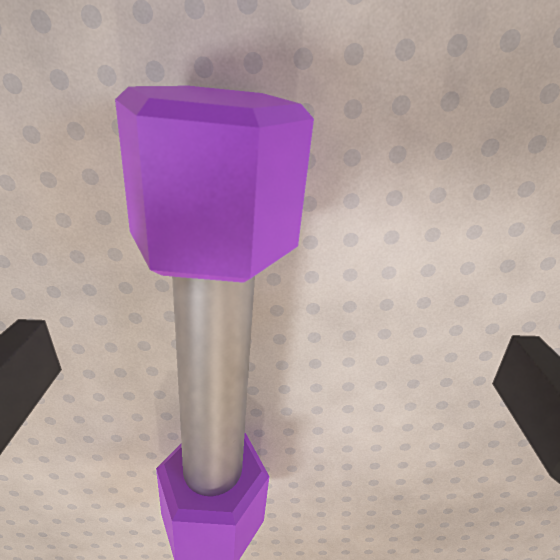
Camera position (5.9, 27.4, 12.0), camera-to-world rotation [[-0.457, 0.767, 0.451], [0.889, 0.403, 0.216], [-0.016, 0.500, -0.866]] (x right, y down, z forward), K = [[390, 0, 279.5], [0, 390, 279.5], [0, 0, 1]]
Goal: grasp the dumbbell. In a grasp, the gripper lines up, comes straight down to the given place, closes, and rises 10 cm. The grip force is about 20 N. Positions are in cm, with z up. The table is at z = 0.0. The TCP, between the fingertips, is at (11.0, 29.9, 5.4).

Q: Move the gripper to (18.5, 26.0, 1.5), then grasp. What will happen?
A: A finger hits the dumbbell on the way in.

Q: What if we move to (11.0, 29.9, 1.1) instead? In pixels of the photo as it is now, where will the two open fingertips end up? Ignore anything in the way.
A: (125, 256) and (435, 266)

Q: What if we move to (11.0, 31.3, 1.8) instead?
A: (162, 285) and (479, 296)

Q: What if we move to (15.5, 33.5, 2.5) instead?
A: (175, 415) and (449, 424)

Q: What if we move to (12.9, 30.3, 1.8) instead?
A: (113, 318) and (416, 328)
